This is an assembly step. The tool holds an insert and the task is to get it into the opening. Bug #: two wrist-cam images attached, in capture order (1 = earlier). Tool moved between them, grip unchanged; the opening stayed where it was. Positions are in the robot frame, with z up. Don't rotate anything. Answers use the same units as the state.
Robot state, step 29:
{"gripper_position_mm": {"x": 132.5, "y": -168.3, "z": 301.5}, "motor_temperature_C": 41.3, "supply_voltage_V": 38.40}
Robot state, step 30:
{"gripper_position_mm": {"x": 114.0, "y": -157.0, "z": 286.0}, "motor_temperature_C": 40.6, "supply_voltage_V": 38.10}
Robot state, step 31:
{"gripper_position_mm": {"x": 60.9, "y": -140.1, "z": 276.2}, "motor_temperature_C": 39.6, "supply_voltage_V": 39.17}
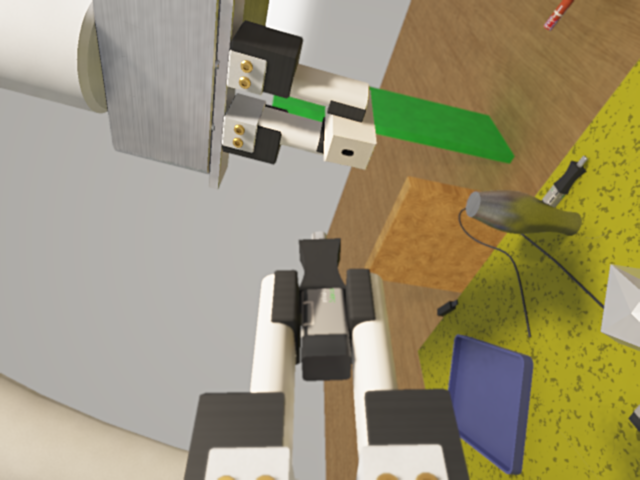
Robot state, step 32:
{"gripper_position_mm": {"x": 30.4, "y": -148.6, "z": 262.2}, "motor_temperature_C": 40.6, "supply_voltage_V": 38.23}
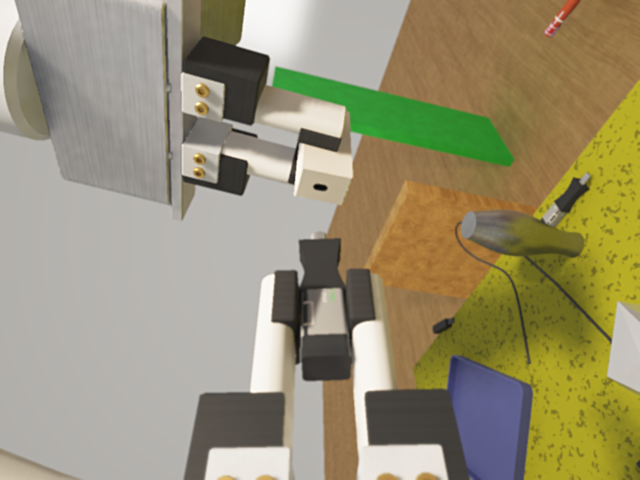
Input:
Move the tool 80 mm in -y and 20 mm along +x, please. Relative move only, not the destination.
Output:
{"x": 20.0, "y": -80.0, "z": 0.0}
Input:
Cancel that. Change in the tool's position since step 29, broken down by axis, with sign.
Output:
{"x": -102.1, "y": 19.7, "z": -39.3}
